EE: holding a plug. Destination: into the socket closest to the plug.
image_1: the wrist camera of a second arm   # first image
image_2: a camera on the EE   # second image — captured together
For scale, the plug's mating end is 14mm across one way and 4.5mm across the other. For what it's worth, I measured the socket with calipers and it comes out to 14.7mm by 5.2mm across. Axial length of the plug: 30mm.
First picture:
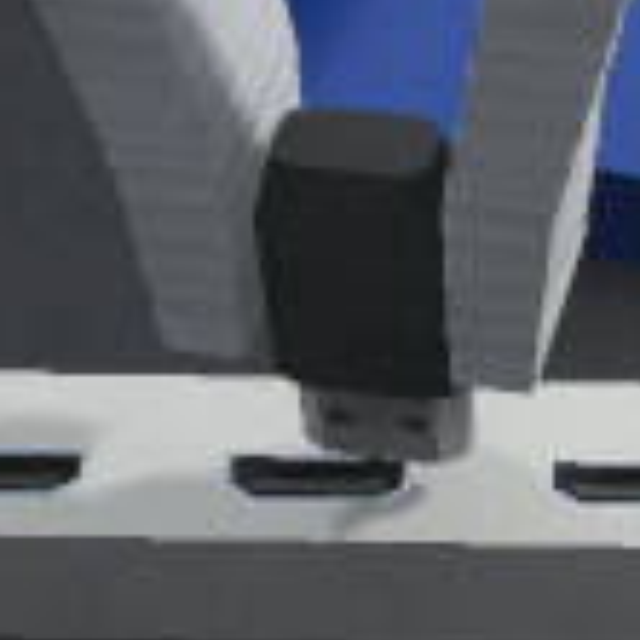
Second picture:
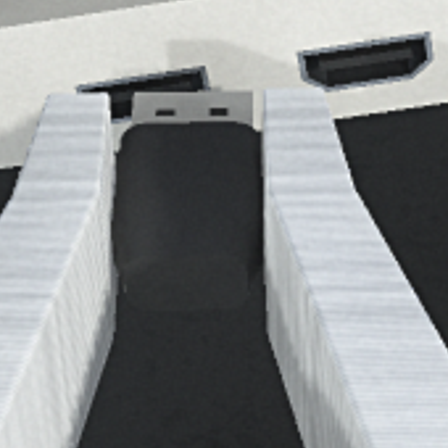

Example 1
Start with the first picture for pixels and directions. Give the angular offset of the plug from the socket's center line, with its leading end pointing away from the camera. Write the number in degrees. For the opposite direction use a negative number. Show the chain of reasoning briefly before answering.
If it were straight, the plug would be seen about 50° from end-on
It's seen about 50° from end-on
Its tail end leans 50 - 50 = 0°
Answer: 0
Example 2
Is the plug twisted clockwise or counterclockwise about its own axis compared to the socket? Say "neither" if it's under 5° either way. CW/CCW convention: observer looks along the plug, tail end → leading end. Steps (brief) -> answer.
Across its leading end, its midline runs from (305, 434) to (470, 452)
Matched to the socket, that would run from (303, 442) to (472, 443)
So it's rolled about 9° clockwise
Answer: Clockwise
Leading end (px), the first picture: (387, 443)
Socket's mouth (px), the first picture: (316, 478)
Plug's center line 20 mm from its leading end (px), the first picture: (366, 247)
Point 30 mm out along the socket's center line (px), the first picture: (284, 182)
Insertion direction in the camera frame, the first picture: [-0.03, 0.66, 0.75]
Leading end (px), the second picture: (193, 105)
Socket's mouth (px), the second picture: (145, 97)
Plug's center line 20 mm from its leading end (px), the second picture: (188, 218)
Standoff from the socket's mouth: 3.7 mm
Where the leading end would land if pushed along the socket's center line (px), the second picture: (194, 87)
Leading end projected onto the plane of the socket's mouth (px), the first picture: (390, 476)
